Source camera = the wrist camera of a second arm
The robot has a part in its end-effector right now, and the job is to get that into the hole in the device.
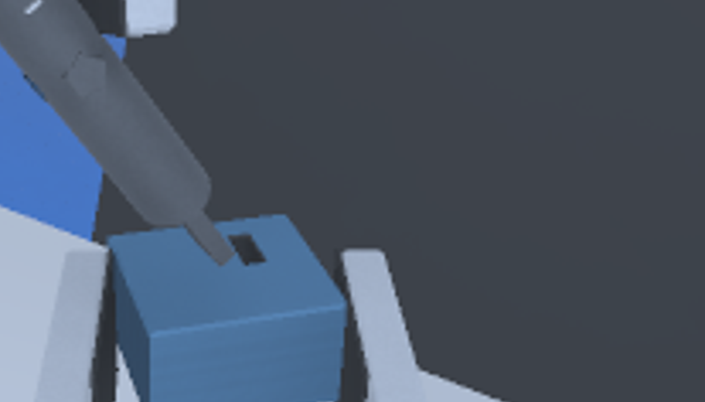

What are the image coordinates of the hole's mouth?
(246, 248)
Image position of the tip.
(216, 249)
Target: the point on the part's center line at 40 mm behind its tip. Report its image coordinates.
(57, 47)
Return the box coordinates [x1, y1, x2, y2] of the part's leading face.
[198, 233, 235, 267]
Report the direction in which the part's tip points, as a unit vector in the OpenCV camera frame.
[0.52, 0.62, 0.59]
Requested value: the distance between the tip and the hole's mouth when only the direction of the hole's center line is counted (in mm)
7.3 mm
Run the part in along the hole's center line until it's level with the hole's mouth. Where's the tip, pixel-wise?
(215, 290)
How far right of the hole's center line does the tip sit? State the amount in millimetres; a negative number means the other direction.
-4.6
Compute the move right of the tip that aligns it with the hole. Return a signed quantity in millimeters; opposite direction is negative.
+4.6
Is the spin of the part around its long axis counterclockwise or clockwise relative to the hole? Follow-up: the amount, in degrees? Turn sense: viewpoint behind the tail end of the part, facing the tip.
Hard to tell from this view: somewhere between 8 degrees clockwise and 20 degrees counterclockwise. I'd look again from closer, or from another side.
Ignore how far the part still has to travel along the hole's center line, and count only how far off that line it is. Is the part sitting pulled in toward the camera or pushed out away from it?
Pulled in toward the camera, 12.9 mm.
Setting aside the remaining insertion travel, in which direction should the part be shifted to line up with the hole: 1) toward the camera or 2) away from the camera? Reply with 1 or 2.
2
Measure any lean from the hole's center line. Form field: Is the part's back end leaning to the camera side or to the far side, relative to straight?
The back end leans 12° to the camera side.
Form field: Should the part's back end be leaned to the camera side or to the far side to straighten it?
The back end should be leaned 12° to the far side.
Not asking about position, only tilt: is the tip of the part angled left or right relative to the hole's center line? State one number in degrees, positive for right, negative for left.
+31
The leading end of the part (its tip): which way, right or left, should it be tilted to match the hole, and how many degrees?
Left, 31°
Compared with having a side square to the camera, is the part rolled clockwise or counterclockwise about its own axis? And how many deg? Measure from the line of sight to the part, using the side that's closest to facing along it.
Unclear from this view: probably between 13 degrees clockwise and 14 degrees counterclockwise. I'd look again from closer, or from another side.
